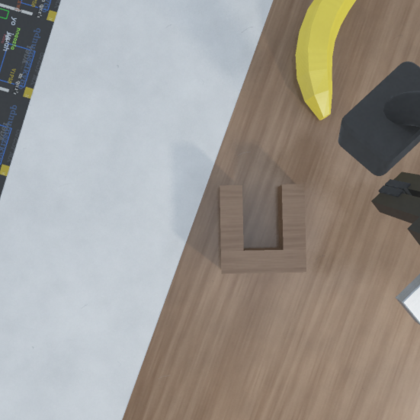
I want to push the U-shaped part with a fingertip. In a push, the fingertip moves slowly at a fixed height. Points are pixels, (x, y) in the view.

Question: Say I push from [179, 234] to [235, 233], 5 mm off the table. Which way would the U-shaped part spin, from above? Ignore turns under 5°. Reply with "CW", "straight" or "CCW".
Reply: straight
